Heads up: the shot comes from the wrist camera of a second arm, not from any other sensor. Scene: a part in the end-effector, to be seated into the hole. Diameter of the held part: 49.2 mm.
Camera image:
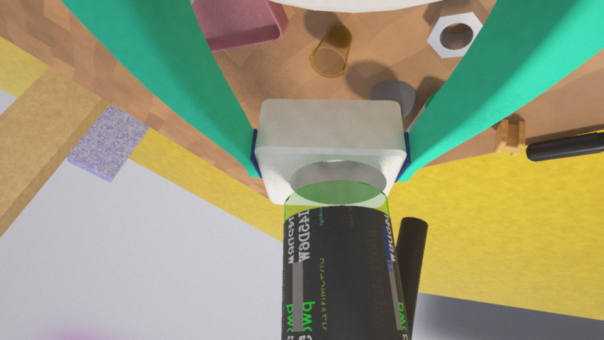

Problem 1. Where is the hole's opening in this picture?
[337, 185]
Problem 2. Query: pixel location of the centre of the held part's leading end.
[334, 201]
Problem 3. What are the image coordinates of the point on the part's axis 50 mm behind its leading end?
[342, 315]
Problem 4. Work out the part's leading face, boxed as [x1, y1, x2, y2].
[288, 180, 382, 218]
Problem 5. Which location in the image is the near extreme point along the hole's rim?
[337, 160]
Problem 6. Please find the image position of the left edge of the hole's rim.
[290, 185]
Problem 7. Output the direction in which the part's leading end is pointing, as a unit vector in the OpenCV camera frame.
[-0.01, -0.87, 0.49]
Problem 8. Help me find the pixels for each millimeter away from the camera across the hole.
0.9
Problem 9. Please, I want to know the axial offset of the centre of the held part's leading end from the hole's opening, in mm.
12.7 mm
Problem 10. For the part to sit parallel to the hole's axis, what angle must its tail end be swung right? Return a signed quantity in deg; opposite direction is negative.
-4
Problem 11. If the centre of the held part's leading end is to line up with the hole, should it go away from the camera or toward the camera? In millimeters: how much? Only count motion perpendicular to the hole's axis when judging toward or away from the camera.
Away, 7.3 mm
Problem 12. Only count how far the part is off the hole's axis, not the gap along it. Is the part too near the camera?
Yes
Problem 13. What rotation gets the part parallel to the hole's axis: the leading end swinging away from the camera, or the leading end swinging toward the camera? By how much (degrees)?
Away, 1°
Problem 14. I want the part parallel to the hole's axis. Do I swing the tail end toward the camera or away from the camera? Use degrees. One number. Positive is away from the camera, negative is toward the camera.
-1
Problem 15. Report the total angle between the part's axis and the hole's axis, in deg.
4°
